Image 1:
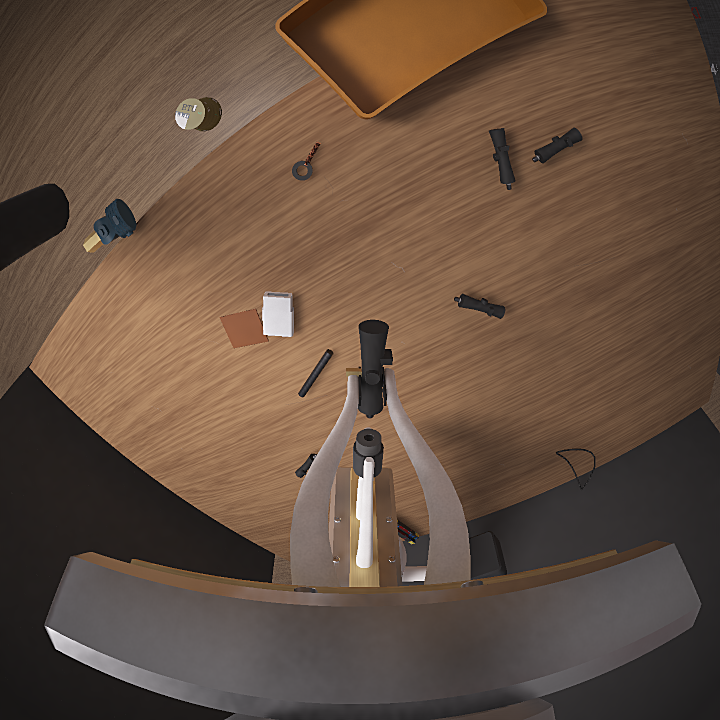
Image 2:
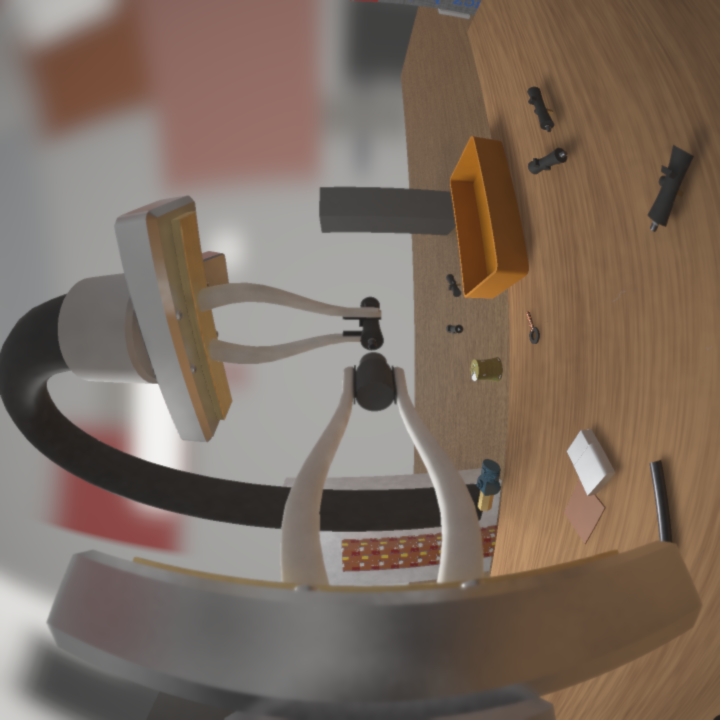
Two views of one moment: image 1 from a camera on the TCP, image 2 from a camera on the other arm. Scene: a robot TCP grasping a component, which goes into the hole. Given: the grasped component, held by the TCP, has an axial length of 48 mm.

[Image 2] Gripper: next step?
It's lined up and straight, so slide it straight in.
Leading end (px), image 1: (369, 416)
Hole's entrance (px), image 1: (368, 437)
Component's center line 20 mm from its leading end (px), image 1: (371, 382)
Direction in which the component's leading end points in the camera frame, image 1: [-0.02, 0.83, 0.55]
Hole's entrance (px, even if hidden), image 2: (373, 363)
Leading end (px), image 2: (372, 347)
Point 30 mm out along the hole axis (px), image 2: (371, 331)
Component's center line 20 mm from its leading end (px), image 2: (371, 327)
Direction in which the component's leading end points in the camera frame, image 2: [0.00, 0.56, -0.83]
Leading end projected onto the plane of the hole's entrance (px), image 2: (373, 363)
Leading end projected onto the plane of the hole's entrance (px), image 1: (368, 437)
